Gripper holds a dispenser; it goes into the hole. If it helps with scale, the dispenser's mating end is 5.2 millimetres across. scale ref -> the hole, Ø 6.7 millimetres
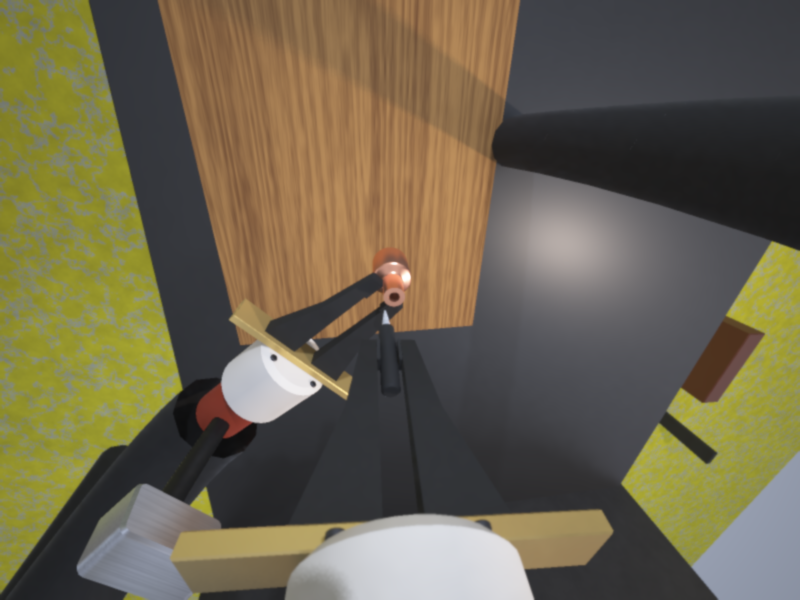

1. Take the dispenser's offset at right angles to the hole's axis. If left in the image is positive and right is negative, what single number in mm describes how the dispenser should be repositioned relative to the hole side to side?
-6 mm
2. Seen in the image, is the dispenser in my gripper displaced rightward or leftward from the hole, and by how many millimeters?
Leftward, 6 mm
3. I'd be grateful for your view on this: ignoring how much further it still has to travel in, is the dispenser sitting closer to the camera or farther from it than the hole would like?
farther
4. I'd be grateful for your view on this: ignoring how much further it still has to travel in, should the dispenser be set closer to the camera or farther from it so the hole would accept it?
closer
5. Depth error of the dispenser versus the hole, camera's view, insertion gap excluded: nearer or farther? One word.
farther
